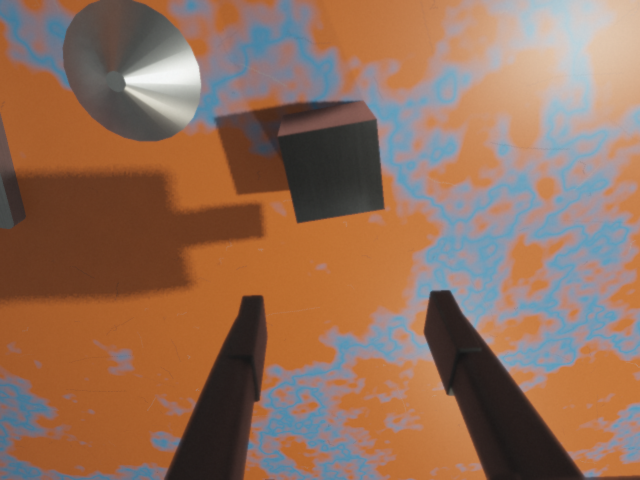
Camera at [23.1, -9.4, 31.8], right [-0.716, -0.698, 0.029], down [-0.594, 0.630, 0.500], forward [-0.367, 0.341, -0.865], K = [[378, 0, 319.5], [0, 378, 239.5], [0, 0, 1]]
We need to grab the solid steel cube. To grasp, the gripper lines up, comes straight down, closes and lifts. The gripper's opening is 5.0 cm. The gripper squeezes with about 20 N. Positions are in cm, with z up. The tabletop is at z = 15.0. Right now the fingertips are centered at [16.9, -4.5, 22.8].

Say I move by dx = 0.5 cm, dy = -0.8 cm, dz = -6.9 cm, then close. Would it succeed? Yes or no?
Yes

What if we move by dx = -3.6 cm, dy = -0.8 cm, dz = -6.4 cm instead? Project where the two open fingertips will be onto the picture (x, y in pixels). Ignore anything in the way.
[346, 256] and [449, 254]

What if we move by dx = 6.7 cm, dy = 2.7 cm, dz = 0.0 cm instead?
[10, 244] and [196, 240]
